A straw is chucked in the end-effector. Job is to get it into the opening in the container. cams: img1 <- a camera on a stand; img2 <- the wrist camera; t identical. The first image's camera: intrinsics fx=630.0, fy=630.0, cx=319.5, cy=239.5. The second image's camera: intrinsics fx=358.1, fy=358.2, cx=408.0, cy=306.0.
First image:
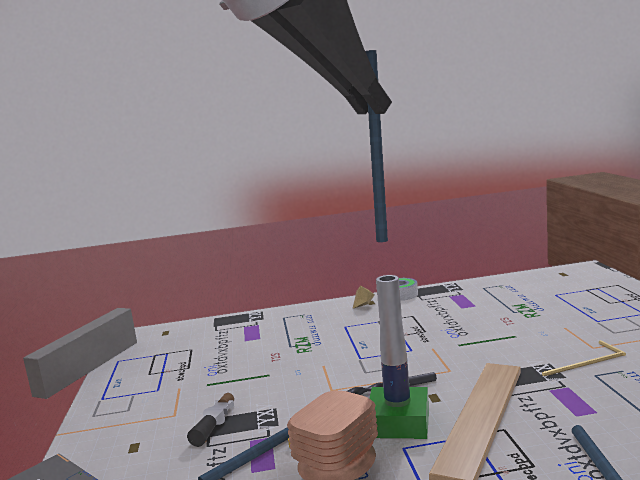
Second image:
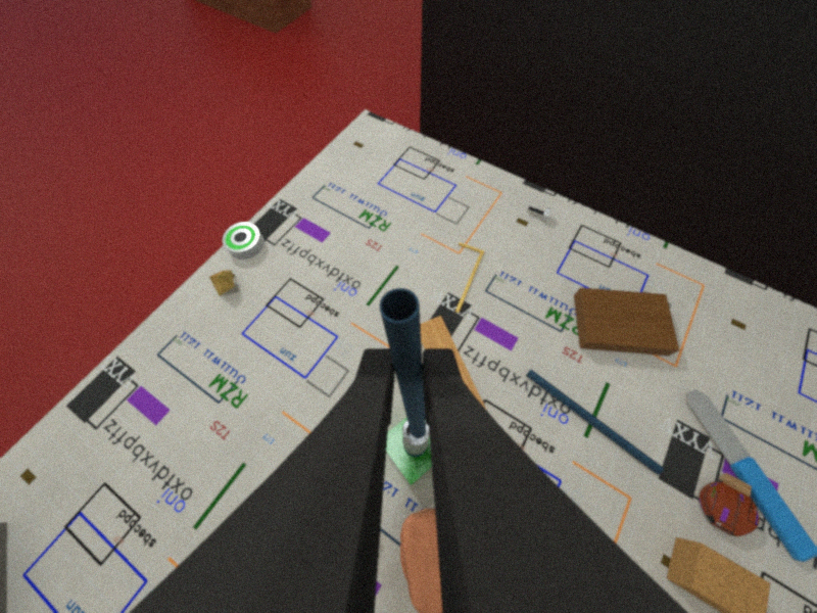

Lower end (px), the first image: [382, 241]
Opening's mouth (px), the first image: [387, 278]
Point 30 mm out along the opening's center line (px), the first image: [383, 238]
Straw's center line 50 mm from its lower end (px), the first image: [377, 170]
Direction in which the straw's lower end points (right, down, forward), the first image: [0.08, 0.98, 0.16]
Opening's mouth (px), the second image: [416, 430]
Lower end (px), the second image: [418, 430]
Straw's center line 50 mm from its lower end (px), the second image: [414, 405]
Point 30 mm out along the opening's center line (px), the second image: [416, 424]
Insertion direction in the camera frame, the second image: [0.01, 0.43, 0.90]
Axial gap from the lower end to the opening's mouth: 28.8 mm
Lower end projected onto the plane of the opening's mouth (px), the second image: [417, 435]
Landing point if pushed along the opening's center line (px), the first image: [385, 279]
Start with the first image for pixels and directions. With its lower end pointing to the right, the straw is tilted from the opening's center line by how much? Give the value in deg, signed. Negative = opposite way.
-1.3
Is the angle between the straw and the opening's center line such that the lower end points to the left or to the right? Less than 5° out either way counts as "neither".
neither
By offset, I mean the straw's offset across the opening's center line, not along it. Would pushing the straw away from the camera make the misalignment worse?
No
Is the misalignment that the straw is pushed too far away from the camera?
No
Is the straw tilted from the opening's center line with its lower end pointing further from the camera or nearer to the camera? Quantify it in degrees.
Nearer, 4.7°
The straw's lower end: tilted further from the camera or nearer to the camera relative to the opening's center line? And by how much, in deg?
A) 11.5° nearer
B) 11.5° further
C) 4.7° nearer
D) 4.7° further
C
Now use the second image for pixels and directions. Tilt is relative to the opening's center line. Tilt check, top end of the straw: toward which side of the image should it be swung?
Right
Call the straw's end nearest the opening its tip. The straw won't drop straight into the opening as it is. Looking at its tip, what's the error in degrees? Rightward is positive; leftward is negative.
+2.4°
